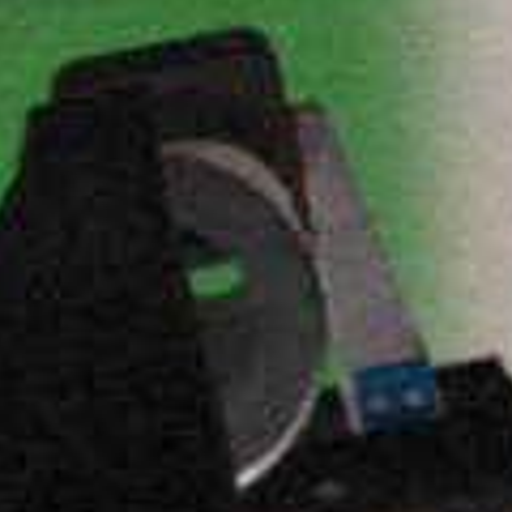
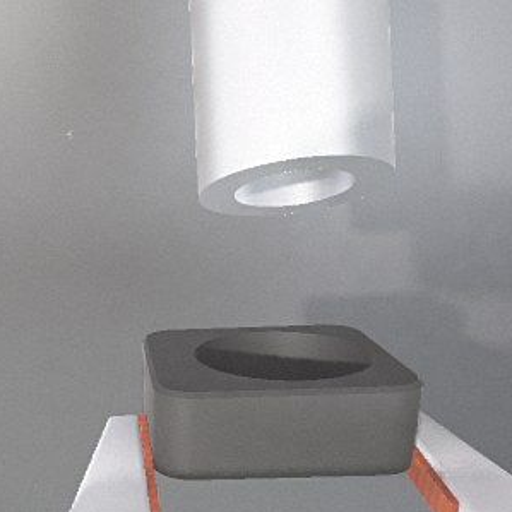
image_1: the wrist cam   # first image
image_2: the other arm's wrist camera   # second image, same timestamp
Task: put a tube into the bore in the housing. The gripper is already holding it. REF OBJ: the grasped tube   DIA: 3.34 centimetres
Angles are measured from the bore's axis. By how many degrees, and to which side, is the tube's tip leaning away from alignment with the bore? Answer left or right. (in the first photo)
3 degrees, right
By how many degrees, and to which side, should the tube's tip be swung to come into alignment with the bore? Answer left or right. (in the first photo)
3 degrees, left
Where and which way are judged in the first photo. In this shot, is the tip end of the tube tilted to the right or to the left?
It's tilted to the right.
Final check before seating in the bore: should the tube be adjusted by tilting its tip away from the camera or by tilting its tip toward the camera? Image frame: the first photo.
It should be adjusted by tilting its tip 21° toward the camera.
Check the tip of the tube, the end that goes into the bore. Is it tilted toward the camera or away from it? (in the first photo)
Away from it
